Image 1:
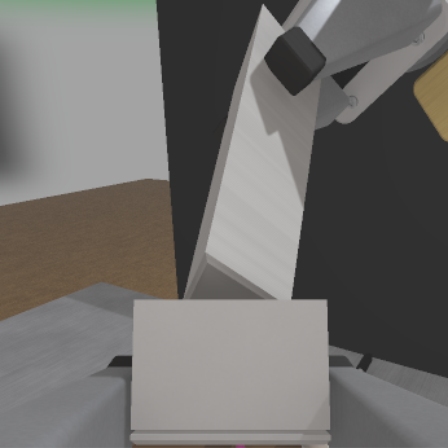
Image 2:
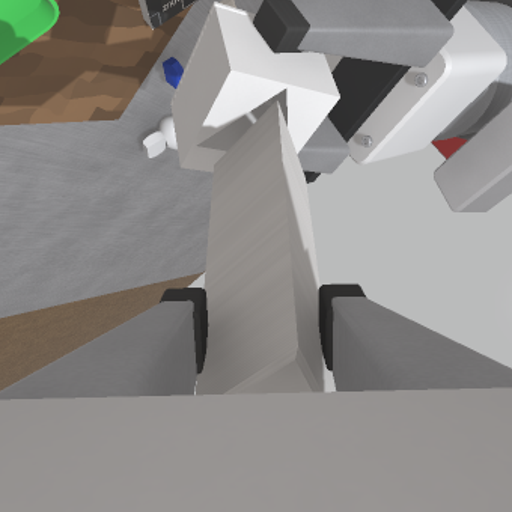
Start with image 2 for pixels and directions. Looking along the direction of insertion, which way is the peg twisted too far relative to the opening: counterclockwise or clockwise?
counterclockwise
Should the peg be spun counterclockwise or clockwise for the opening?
Clockwise
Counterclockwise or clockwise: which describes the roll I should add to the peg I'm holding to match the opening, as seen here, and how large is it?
Clockwise, 14°.
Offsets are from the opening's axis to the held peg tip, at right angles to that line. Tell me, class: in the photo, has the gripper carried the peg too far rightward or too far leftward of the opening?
It has carried it too far rightward.
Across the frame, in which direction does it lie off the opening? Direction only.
right
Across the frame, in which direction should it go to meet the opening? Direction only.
left
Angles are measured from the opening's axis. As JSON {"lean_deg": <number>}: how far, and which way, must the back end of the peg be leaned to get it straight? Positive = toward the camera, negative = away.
{"lean_deg": -18}
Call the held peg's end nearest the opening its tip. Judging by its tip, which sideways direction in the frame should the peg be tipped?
Left
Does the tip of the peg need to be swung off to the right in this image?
No.
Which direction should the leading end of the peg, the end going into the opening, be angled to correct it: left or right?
left
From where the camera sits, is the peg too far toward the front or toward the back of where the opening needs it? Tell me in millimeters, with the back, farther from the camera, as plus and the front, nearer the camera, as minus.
+3 mm
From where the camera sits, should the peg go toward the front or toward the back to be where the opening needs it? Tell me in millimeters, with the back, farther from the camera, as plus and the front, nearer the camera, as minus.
-3 mm
